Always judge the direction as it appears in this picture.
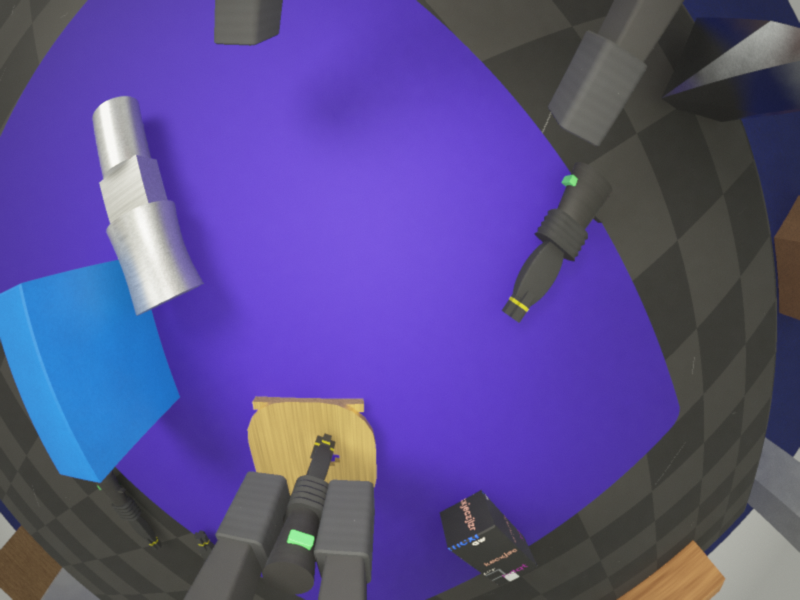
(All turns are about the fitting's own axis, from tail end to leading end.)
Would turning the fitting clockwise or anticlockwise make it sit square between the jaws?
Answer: anticlockwise
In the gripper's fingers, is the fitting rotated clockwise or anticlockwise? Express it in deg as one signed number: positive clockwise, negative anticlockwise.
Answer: 22
